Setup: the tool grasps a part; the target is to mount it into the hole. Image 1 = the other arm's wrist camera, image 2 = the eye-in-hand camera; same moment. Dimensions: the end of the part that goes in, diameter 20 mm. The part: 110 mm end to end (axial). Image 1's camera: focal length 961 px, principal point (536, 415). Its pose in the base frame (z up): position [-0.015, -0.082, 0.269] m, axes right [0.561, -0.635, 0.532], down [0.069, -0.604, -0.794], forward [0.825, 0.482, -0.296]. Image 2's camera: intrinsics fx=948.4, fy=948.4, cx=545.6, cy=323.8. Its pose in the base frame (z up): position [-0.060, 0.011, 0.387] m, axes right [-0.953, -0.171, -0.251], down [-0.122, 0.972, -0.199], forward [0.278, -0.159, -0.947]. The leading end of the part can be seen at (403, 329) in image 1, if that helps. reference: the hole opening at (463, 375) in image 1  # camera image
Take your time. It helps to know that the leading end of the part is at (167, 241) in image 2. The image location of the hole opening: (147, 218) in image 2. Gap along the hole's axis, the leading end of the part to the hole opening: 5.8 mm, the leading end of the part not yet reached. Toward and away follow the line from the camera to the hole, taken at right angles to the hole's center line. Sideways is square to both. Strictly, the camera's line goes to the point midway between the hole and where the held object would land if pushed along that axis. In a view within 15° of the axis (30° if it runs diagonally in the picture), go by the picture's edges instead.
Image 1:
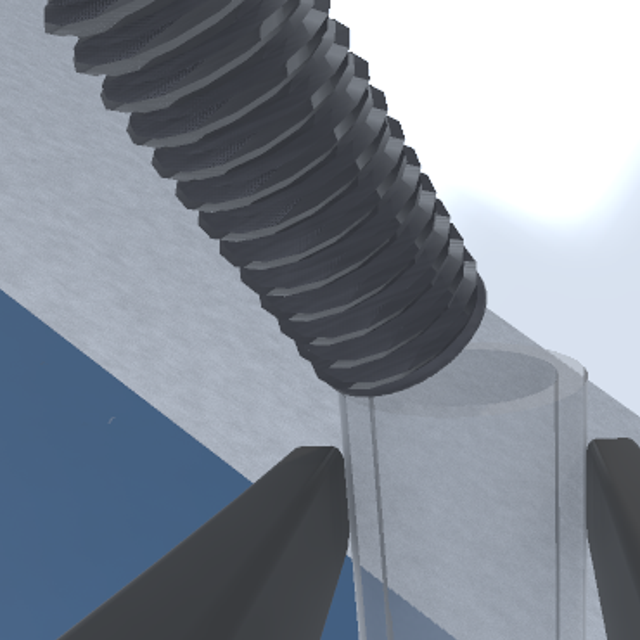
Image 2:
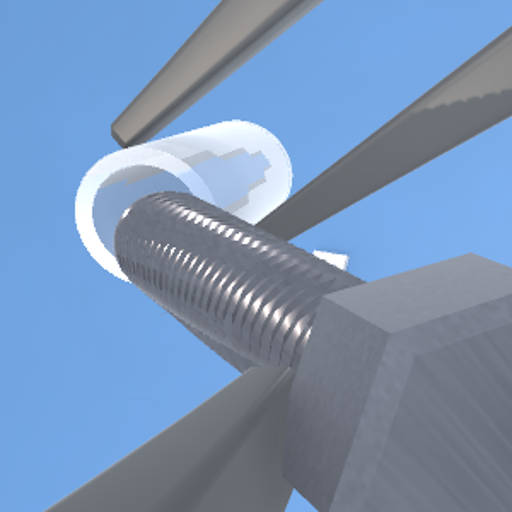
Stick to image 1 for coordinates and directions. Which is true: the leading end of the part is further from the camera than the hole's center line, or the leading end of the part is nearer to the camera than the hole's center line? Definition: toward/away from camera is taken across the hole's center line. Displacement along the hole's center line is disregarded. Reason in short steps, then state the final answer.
Image 1: tip at (403, 329), hole at (463, 375)
Image 2: tip at (167, 241), hole at (147, 218)
Let g be the gap along the axis, d the offset away from image 1's camera, and s the offset to the right in image 1
s ≈ -6.0 mm
In image 1 it looks 5.0 mm out along the axis: 0.96 g + 0.3 d + 0.01 s = 5.0
In image 2 it looks -0.9 mm out along the axis: 0.37 g + 0.89 d + 0.25 s = -0.9
Solving: g = 5.8 mm, d = -1.7 mm
Final answer: nearer

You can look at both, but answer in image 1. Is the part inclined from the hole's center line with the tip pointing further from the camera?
yes
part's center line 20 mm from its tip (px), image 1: (301, 174)
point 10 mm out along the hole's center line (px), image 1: (459, 283)
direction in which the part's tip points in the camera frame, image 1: [0.36, 0.62, 0.69]
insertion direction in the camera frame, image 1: [0.01, 0.94, 0.34]
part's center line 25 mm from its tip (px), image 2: (212, 270)
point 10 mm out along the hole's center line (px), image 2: (127, 227)
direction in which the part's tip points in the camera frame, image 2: [-0.60, -0.26, 0.75]
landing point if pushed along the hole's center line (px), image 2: (177, 235)
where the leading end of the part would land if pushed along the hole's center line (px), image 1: (406, 383)

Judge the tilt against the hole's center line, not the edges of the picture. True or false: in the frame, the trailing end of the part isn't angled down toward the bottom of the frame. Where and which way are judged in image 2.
False
